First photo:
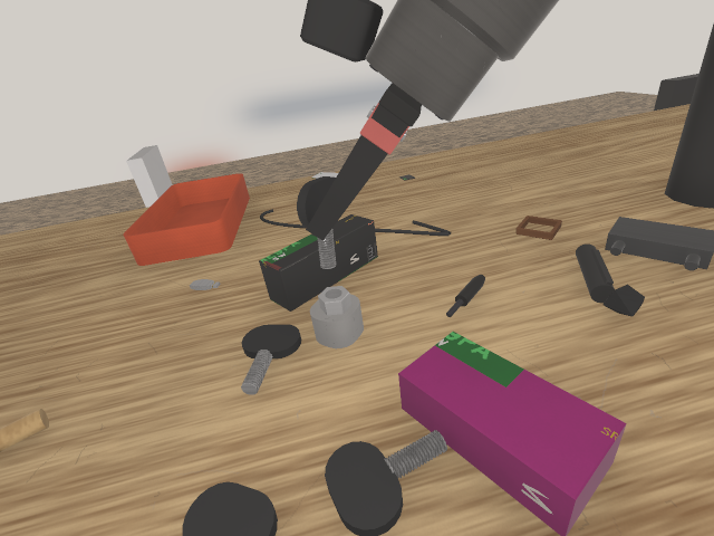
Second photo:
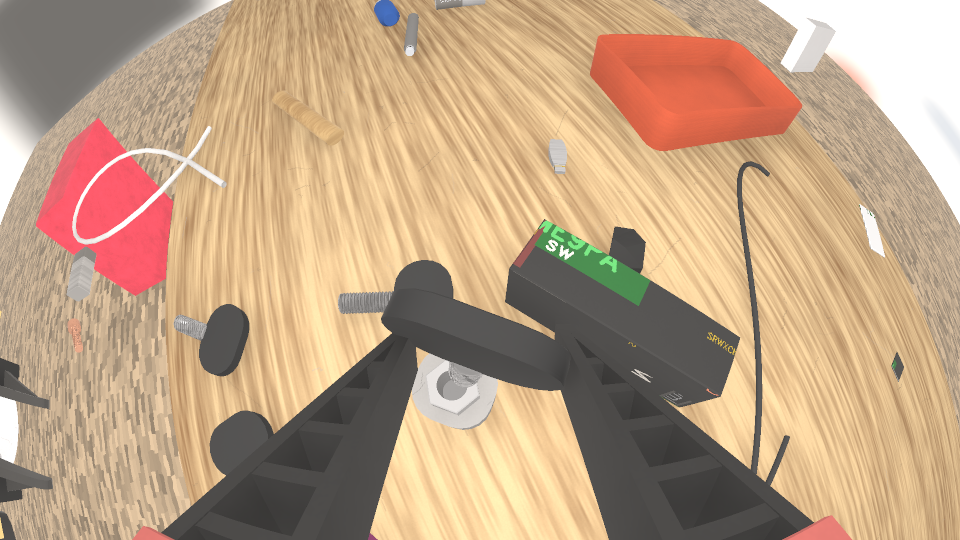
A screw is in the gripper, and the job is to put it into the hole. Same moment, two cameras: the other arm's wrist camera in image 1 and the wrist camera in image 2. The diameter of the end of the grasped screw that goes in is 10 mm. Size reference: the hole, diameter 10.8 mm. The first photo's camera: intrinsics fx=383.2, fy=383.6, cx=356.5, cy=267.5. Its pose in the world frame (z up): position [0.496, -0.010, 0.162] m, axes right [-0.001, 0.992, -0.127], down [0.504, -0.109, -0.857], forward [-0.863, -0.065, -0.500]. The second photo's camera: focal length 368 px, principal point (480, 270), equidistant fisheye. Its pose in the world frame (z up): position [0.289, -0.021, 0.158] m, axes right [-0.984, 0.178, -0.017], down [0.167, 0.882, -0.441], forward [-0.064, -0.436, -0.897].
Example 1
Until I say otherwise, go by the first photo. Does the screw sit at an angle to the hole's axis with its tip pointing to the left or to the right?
left
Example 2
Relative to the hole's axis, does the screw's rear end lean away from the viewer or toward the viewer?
away
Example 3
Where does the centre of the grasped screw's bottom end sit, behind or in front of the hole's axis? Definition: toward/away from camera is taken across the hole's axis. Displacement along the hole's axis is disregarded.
behind
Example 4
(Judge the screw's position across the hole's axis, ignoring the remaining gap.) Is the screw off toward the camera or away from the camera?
away from the camera
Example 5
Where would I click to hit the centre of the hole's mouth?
(333, 293)
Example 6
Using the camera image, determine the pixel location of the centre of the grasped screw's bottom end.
(328, 265)
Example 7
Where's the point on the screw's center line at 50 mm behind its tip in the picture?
(319, 184)
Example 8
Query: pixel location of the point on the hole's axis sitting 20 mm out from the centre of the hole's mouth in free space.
(328, 266)
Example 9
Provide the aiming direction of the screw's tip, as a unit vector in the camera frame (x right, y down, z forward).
[0.06, 0.91, 0.42]
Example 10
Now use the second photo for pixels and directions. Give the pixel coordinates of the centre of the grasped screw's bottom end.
(465, 371)
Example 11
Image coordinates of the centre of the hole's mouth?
(451, 385)
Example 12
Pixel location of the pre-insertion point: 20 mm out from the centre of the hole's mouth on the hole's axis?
(445, 375)
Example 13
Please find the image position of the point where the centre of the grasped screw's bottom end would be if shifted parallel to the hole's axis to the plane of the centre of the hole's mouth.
(467, 380)
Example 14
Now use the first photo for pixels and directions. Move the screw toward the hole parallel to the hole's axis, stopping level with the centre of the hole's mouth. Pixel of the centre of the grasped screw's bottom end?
(332, 288)
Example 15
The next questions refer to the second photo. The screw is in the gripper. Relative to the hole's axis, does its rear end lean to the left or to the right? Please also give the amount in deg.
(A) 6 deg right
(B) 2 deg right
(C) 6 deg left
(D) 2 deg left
A
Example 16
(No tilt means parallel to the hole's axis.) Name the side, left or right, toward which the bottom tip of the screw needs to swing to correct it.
right
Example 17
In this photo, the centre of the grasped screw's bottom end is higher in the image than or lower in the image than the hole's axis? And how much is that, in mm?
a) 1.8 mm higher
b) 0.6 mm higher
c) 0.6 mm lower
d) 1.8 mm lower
a
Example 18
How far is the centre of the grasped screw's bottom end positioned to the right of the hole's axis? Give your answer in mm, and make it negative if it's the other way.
5.5
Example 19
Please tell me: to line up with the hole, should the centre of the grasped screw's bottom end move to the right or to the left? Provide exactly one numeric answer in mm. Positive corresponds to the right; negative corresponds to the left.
-5.5
